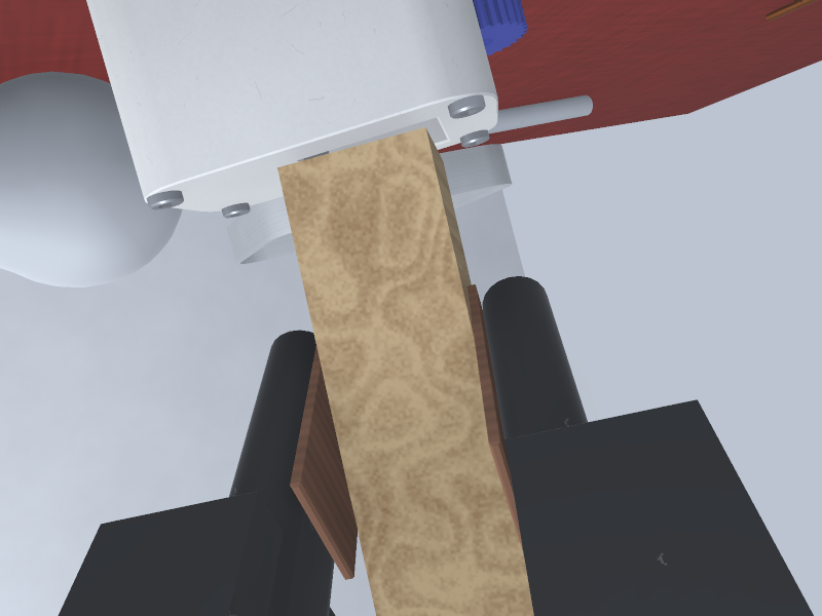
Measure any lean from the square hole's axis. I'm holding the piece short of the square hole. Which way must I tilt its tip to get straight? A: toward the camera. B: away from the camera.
A
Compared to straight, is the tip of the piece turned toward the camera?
No
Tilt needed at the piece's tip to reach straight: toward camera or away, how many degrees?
Toward, 5°
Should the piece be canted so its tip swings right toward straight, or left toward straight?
Left
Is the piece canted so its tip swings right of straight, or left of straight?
Right
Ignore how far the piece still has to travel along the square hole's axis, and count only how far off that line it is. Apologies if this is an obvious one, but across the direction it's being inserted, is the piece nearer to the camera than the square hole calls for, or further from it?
nearer
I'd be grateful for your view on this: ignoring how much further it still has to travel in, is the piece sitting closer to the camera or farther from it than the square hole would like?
closer
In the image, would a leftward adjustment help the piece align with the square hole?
No
